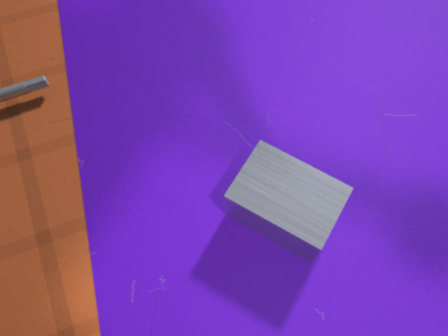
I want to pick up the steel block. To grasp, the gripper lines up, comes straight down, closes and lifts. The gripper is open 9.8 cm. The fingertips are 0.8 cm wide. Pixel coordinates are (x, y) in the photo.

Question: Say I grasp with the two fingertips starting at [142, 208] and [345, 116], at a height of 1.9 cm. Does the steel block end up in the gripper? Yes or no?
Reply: No
